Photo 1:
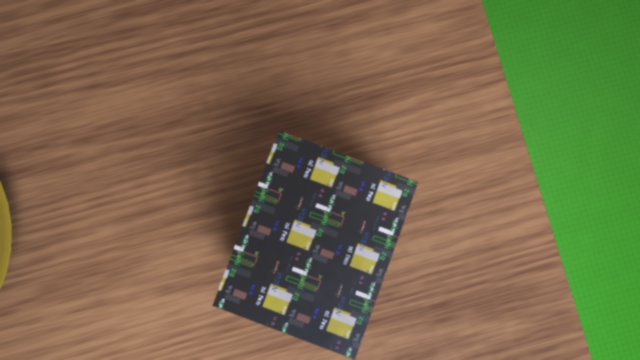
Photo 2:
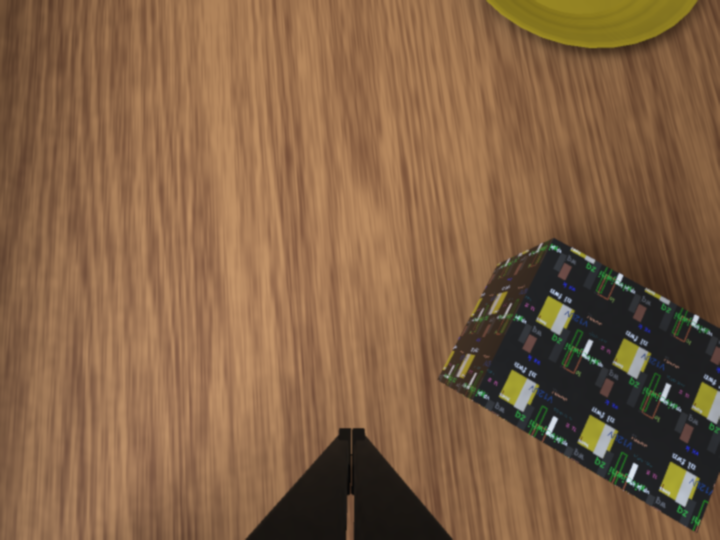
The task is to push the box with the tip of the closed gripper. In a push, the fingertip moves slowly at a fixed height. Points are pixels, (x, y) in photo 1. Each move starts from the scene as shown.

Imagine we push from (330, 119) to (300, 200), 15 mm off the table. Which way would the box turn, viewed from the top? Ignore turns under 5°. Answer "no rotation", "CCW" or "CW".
CCW

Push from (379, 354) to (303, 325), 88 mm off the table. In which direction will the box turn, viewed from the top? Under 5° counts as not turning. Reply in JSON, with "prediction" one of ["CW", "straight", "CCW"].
{"prediction": "CW"}
